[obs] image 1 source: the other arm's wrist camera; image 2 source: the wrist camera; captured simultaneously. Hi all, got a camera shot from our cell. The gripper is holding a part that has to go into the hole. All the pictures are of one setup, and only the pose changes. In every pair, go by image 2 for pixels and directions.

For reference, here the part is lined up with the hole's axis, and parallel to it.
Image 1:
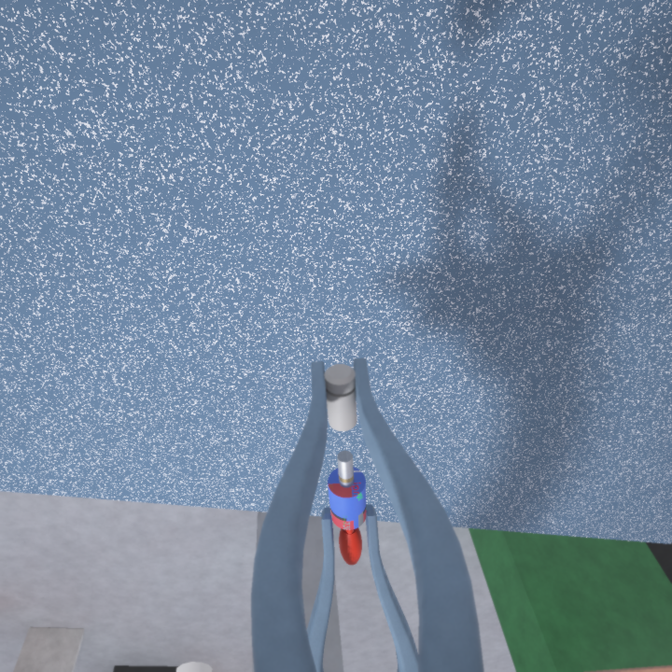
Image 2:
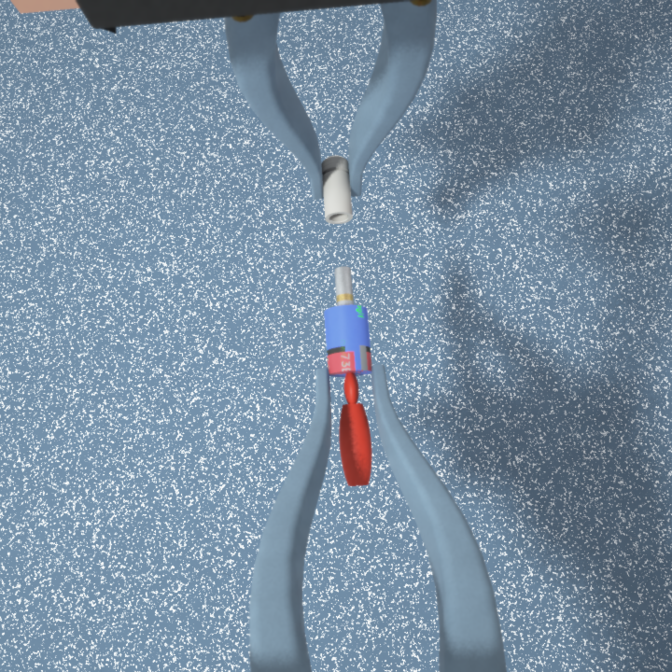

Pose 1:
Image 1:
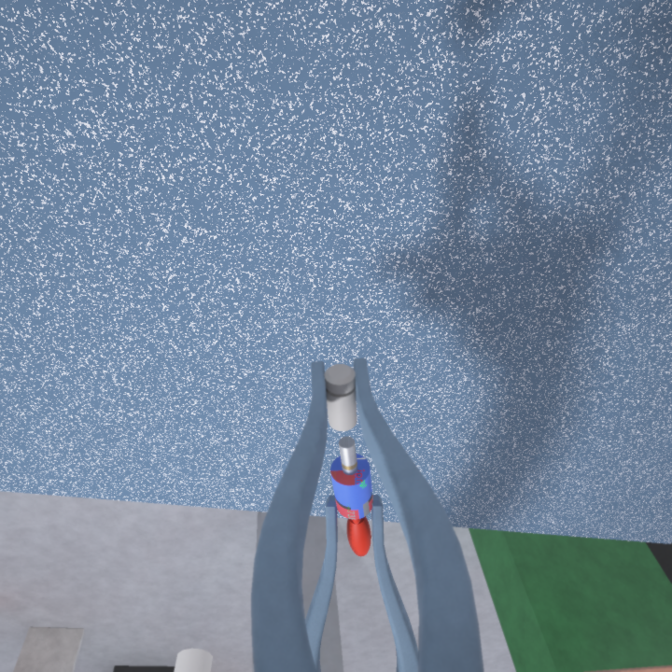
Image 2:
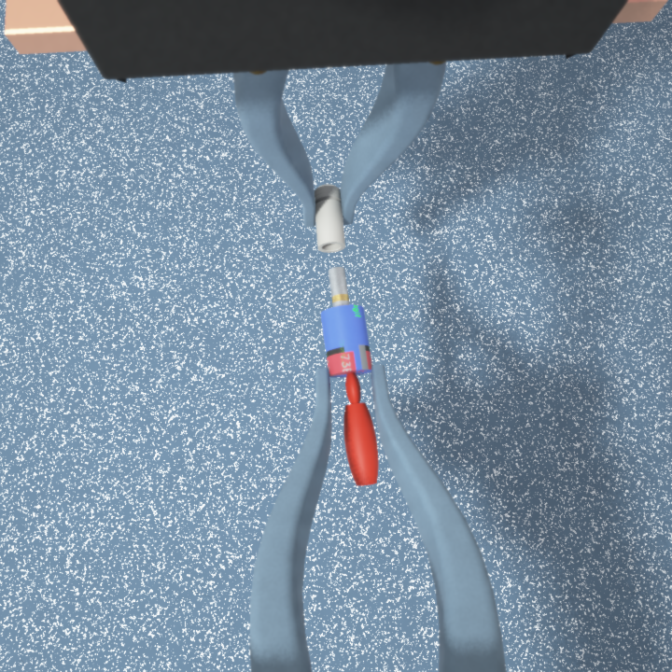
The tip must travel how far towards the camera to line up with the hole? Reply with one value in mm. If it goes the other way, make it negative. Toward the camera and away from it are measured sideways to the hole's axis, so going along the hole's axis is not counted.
-2.0
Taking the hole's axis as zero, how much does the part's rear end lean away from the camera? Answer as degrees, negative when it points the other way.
0

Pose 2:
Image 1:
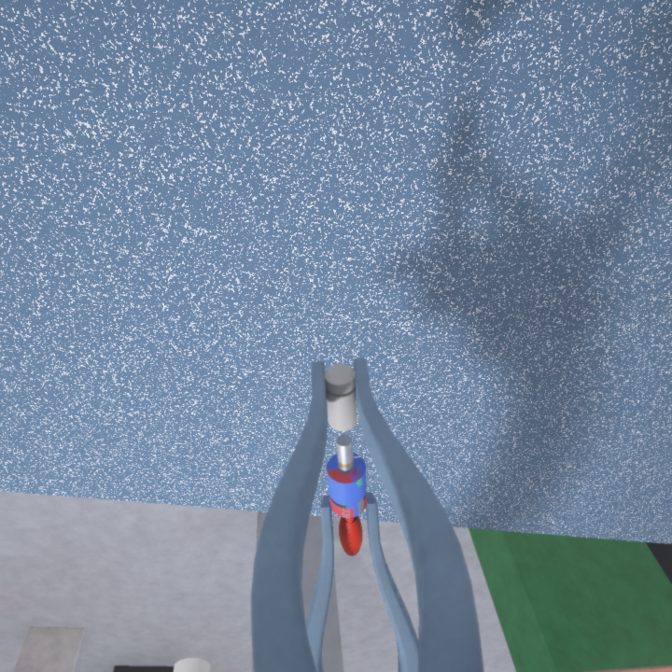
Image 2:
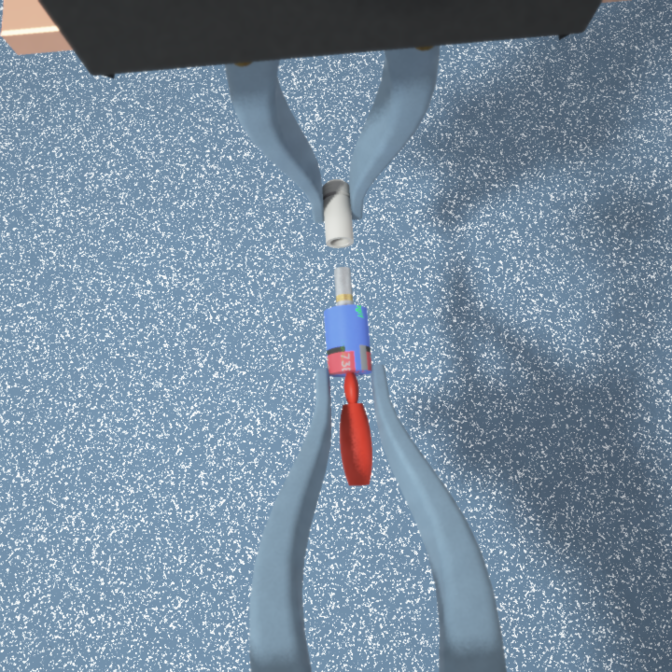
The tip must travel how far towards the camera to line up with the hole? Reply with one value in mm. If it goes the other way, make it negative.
-0.2
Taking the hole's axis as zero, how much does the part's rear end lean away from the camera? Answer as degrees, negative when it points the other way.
0

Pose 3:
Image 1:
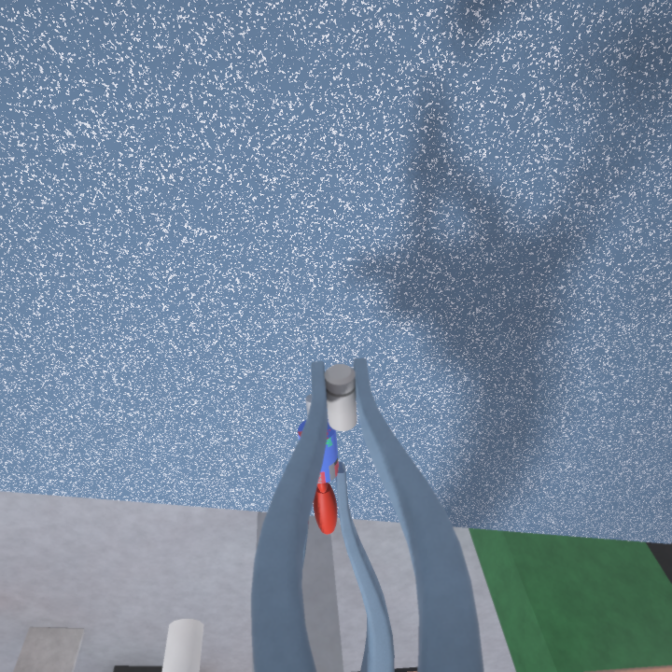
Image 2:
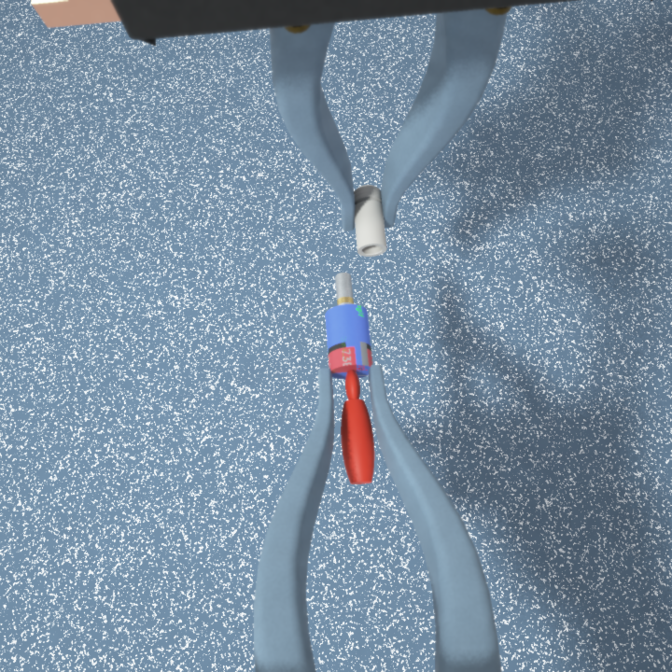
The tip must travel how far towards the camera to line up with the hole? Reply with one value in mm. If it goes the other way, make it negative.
14.9
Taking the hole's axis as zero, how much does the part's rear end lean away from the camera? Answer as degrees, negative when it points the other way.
-7

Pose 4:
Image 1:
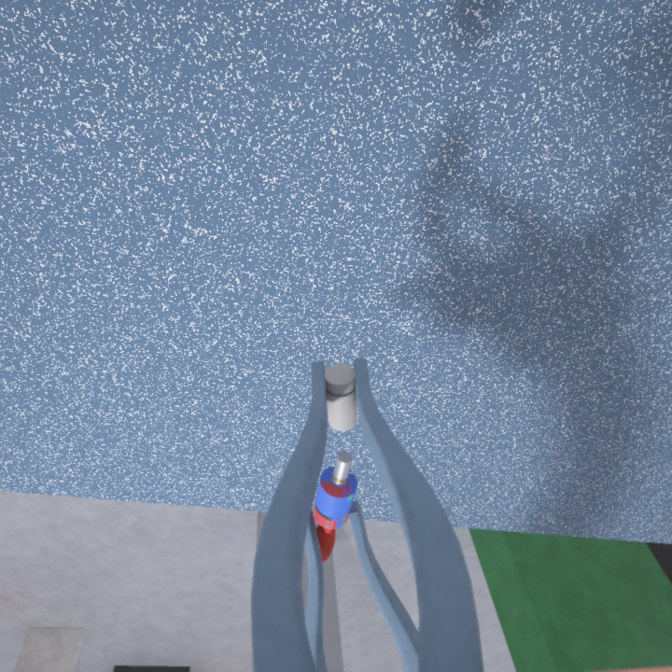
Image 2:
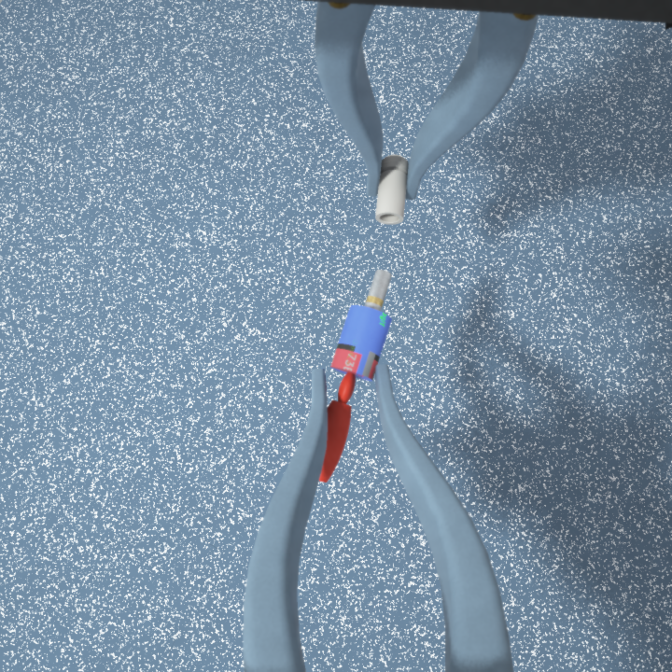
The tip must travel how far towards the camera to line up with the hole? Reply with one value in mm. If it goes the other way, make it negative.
0.4
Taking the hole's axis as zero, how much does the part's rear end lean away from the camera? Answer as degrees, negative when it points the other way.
0
